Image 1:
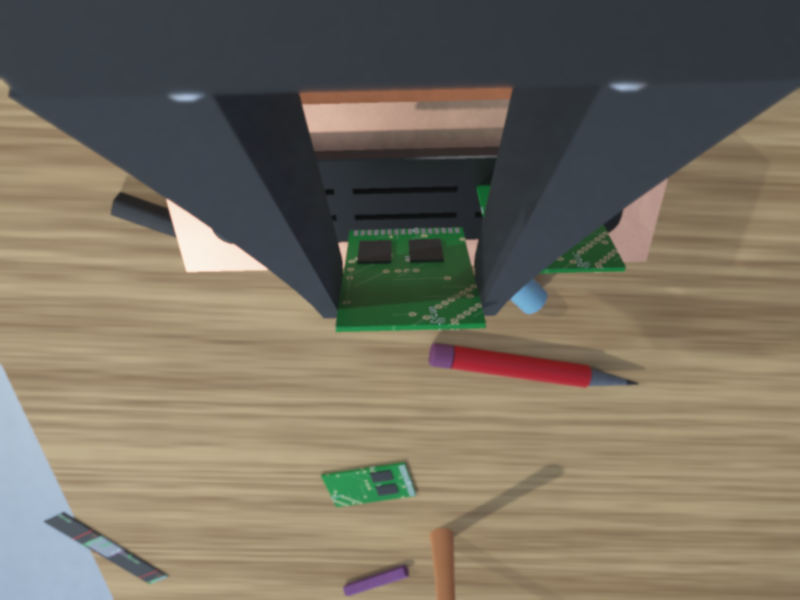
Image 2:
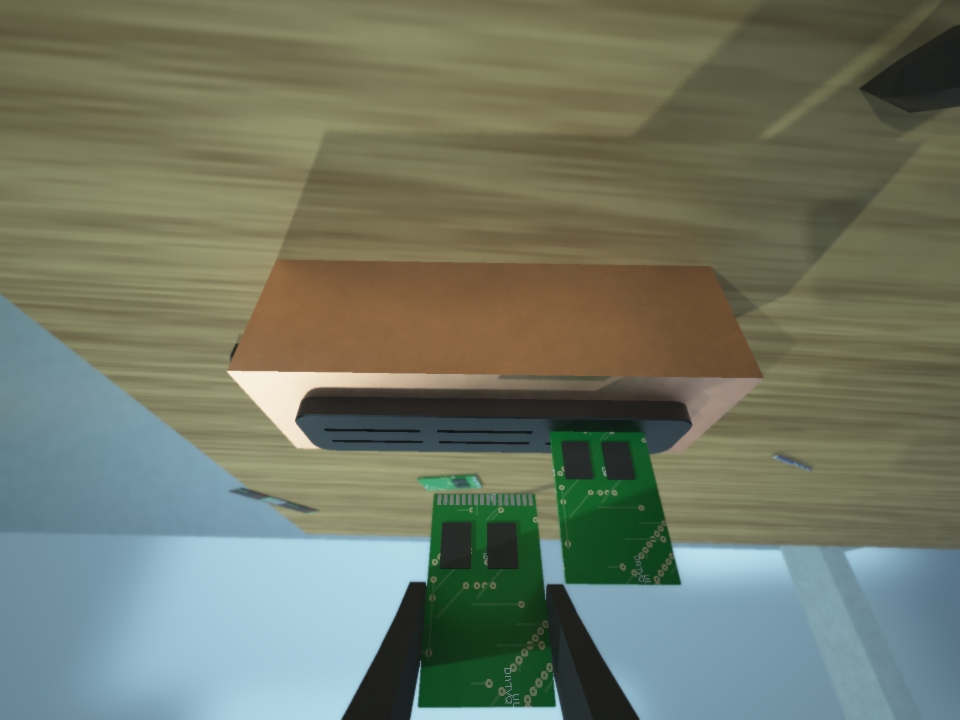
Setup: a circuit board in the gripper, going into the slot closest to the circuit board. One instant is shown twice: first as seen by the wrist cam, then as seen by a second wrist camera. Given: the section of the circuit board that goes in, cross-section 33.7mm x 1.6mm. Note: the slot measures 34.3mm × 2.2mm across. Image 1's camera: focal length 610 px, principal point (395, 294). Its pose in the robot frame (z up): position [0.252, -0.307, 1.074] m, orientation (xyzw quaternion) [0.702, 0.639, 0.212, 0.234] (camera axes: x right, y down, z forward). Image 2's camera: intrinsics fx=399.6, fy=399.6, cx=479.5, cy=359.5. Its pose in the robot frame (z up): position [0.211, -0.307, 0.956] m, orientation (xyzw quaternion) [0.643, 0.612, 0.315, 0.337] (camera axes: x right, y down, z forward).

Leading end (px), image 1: (405, 231)
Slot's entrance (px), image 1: (405, 190)
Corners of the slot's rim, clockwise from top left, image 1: (352, 188), (457, 186), (457, 192), (352, 194)
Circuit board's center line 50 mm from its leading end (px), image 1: (410, 319)
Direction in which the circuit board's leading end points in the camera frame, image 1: [-0.01, -0.49, 0.87]
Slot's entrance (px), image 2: (484, 431)
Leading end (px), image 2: (484, 494)
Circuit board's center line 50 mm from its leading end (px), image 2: (486, 687)
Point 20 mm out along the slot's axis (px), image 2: (484, 487)
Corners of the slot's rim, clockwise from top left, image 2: (436, 430), (532, 431), (532, 433), (437, 432)
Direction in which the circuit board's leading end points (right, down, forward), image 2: [0.00, -0.74, 0.67]
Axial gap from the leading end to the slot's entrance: 21.5 mm
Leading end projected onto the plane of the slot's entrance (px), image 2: (484, 434)
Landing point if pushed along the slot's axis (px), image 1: (405, 197)

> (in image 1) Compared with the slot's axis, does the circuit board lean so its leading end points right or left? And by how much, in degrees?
Left, 1°

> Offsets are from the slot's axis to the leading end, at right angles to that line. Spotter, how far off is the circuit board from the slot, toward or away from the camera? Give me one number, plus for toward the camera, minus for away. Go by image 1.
-2.6 mm

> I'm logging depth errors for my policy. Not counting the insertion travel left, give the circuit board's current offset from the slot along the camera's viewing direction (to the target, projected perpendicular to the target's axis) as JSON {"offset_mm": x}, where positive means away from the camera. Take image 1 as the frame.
{"offset_mm": 2.6}

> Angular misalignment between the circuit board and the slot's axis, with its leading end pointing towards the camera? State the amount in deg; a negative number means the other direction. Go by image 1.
-7

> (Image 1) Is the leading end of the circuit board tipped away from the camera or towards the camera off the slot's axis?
Away

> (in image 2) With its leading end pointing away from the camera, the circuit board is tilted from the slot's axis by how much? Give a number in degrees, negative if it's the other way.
7

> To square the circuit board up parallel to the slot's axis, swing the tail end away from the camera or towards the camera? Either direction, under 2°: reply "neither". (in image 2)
Away
